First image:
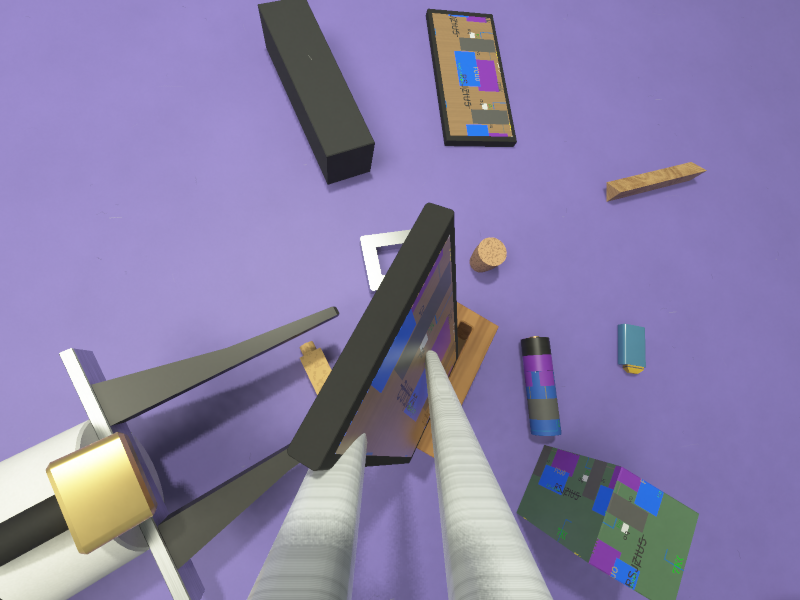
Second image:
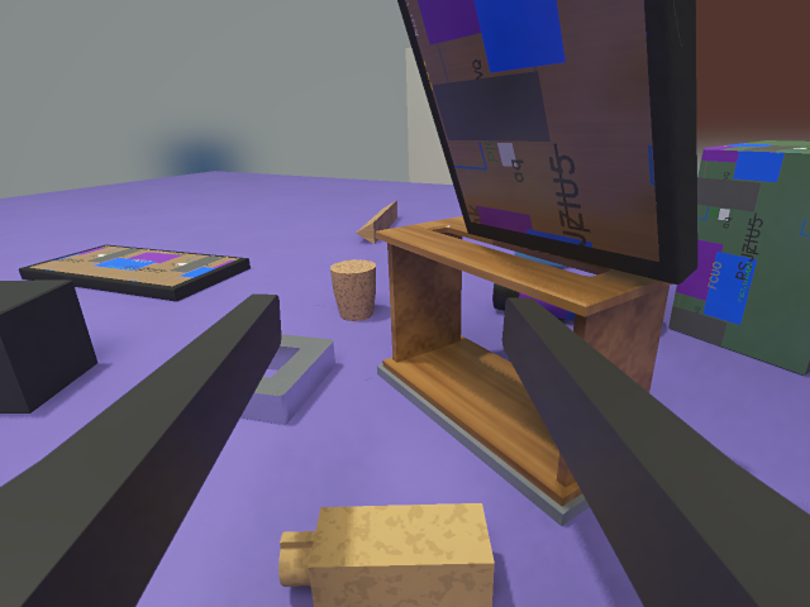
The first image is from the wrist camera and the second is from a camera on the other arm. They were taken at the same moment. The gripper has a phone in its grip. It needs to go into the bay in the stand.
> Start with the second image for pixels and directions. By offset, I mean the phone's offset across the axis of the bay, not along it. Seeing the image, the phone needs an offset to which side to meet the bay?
The left
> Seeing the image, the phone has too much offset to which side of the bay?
The right
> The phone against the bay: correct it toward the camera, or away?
away
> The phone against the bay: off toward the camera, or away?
toward the camera
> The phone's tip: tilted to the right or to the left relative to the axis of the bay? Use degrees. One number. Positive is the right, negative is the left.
14
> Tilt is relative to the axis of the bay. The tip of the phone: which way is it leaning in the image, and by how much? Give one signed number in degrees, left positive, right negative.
-14°
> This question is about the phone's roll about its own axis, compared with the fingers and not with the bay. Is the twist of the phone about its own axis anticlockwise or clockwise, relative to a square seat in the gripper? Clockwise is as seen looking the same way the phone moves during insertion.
clockwise
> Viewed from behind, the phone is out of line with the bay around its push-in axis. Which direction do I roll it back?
Clockwise
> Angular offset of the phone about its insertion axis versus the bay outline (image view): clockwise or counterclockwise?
counterclockwise
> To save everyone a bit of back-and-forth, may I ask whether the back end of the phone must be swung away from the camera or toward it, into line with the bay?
Away
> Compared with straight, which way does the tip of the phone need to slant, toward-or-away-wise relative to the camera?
Toward the camera
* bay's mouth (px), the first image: (443, 372)
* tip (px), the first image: (428, 404)
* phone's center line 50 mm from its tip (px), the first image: (419, 389)
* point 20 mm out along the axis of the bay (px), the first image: (454, 370)
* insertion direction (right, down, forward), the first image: [-0.17, 0.22, 0.96]
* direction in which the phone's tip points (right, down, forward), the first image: [0.15, 0.39, 0.91]
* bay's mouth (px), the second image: (504, 245)
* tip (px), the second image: (560, 246)
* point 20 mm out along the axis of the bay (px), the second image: (507, 177)
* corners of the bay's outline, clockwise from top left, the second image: (427, 228), (447, 225), (611, 268), (588, 276)
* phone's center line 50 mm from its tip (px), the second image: (522, 42)
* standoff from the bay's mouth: 3.9 mm
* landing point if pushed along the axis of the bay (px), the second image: (559, 261)
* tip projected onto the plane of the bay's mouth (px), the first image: (427, 404)
